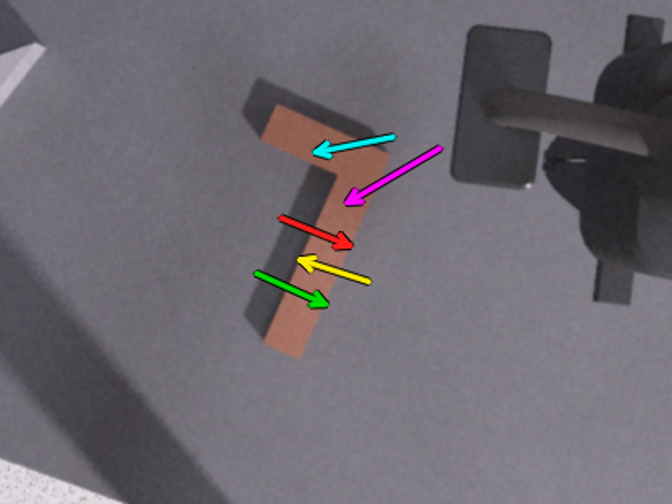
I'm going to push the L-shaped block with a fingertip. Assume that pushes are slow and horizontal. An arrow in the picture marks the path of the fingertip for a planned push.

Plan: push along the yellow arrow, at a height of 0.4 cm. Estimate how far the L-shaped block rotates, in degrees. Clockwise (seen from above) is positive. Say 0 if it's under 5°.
20
